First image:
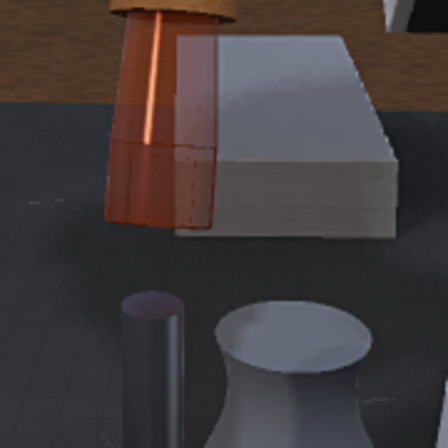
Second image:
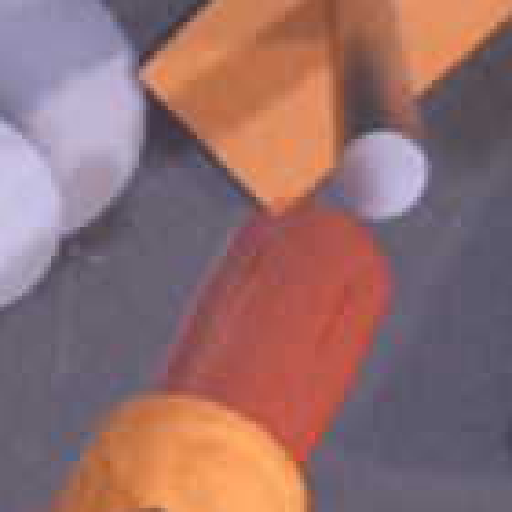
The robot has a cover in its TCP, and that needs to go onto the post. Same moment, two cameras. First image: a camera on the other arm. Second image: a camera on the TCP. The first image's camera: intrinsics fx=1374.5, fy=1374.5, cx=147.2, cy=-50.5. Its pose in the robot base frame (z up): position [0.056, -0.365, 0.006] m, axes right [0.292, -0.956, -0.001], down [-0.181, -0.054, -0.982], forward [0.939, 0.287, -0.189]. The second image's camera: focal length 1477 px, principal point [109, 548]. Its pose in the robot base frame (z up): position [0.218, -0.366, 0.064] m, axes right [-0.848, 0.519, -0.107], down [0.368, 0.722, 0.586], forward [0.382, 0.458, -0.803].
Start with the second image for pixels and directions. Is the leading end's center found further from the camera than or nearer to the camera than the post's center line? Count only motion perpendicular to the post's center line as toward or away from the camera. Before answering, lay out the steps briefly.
The second image: leading end at [305, 268], post at [380, 176]
The first image: leading end at [158, 225], post at [152, 305]
Let g be the gap along the axis, d the offset away from the second image's camera, and s the offset to the right in the second image
s ≈ -7.9 mm
In the second image it looks 8.0 mm out along the axis: 0.38 g + 0.92 d + 0.06 s = 8.0
In the first image it looks 11.9 mm out along the axis: 0.9 g + 0.28 d - 0.33 s = 11.9
Solving: g = 8.6 mm, d = 5.7 mm
Final answer: Further
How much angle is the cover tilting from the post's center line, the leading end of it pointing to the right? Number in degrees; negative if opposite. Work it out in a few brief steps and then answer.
Leading end at [305, 268]
30 mm back along its center line: [205, 464]
If it were straight, that would be at [305, 421]
The difference has a component of 105.6 px to the left
At about 11.51 px/mm, that's 105.6 / 11.51 = 9.2 mm
Its tail end leans asin(9.2 / 30) = 18° that way, so its leading end points to the right
Final answer: 18
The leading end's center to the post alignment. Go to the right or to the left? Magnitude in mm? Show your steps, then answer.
Leading end at [305, 268], post at [380, 176]
Gap along the axis ≈ 8.6 mm
Pushed straight on, it lands at [306, 233]
Its miss has a component of 76.8 px to the left
Scale that way ≈ 9.7 px/mm
Offset = 76.8 / 9.7 = 7.9 mm
Final answer: 7.9 mm right
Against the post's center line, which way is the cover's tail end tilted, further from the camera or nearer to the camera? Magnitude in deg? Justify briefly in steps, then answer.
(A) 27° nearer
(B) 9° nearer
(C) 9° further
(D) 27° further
Leading end at [305, 268]
30 mm back along its center line: [205, 464]
If it were straight, that would be at [305, 421]
The difference has a component of 48.0 px further from the camera
At about 9.79 px/mm, that's 48.0 / 9.79 = 4.9 mm
Its tail end leans asin(4.9 / 30) = 9° that way, so its leading end points nearer to the camera
Final answer: C
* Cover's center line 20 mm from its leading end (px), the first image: [167, 95]
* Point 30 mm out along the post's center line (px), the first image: [152, 111]
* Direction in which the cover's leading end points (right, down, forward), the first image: [-0.07, 0.99, -0.16]
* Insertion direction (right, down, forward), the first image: [0.00, 0.98, 0.19]
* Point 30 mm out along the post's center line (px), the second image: [393, 308]
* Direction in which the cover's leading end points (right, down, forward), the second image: [0.38, -0.70, 0.61]
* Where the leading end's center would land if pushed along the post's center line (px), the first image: [158, 277]
